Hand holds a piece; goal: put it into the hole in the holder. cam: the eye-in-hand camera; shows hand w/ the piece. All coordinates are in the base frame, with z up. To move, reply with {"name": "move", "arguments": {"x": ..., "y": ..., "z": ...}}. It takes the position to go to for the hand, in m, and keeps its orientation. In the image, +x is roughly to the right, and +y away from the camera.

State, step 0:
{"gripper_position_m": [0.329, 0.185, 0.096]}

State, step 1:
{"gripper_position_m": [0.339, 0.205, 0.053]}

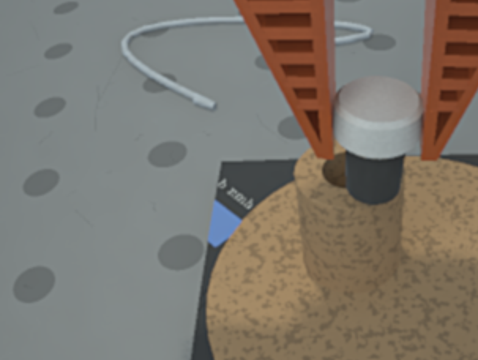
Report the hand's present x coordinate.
0.339 m
